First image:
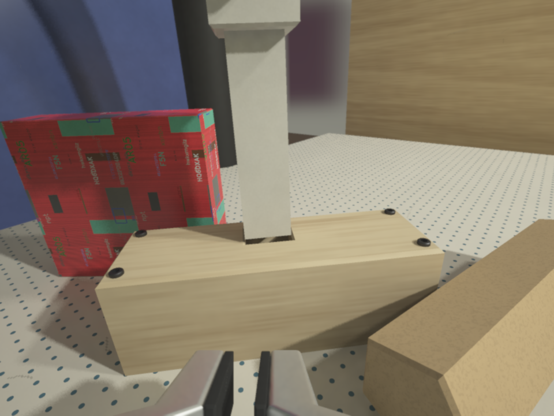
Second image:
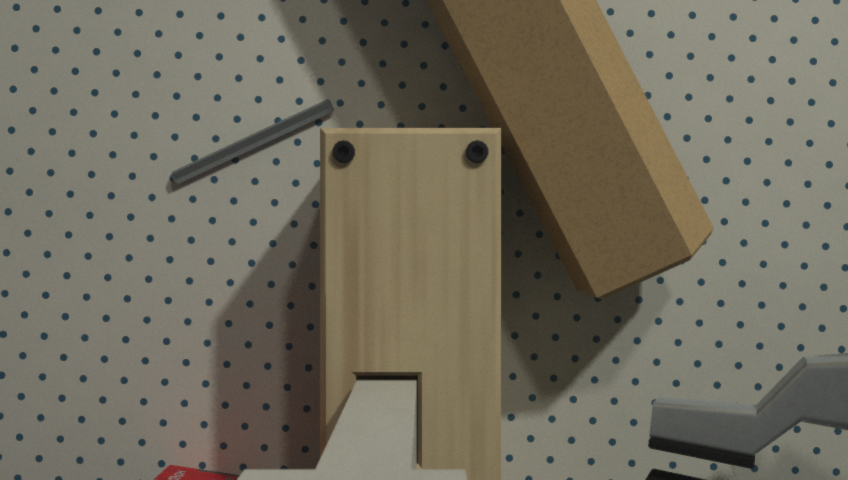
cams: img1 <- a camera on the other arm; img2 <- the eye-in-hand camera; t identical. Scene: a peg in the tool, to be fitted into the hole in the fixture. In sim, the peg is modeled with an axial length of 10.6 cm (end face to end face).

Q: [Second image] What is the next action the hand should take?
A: It's lined up and straight, so slide it straight in.
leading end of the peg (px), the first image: [266, 229]
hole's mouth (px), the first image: [267, 233]
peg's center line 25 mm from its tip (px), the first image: [263, 173]
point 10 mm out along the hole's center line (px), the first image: [266, 212]
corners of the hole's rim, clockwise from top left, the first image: [244, 228], [288, 224], [292, 239], [245, 243]
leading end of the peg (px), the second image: [386, 423]
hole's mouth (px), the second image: [386, 420]
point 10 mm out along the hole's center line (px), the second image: [384, 432]
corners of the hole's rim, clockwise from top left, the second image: [355, 376], [418, 376], [418, 465], [355, 465]
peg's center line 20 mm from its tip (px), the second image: [381, 450]
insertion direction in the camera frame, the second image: [0.00, 0.00, 1.00]
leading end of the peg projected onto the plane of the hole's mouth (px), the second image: [387, 421]
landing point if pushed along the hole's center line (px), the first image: [267, 233]
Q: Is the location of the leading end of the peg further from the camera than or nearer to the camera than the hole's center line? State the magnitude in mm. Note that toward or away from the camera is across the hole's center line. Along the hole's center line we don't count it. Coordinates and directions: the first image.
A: 0.1 mm nearer
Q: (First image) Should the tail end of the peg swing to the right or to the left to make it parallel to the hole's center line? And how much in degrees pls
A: 0°
